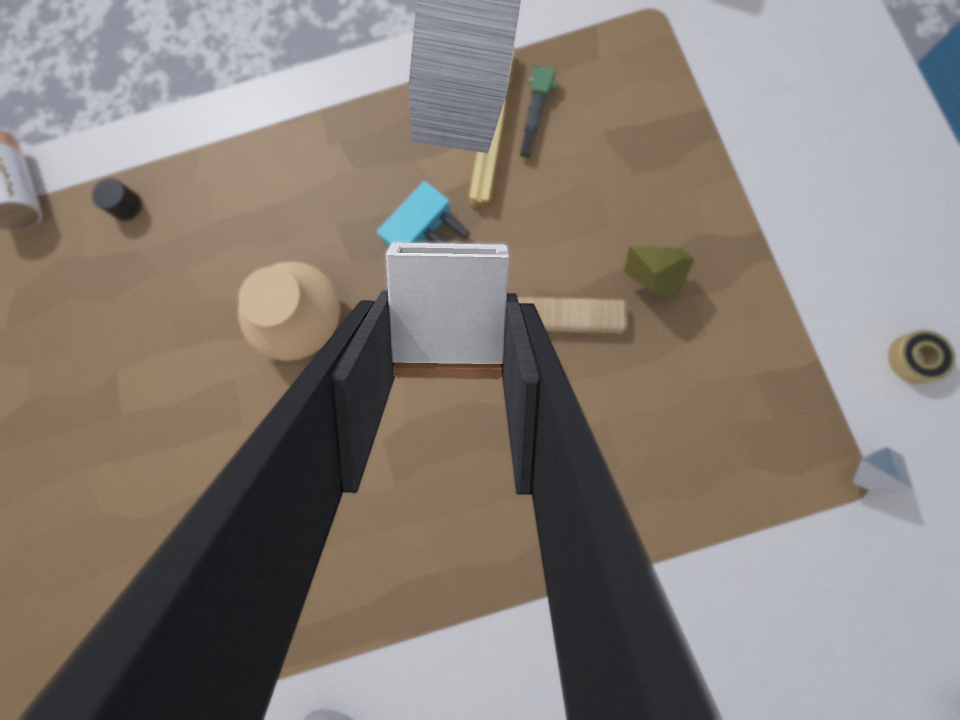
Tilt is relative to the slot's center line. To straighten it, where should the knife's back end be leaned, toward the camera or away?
It should be leaned toward the camera.
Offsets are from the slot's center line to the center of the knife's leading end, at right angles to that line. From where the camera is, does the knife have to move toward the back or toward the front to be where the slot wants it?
back
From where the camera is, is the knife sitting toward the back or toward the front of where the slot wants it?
front
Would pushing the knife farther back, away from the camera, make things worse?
No
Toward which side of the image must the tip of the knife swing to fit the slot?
Right
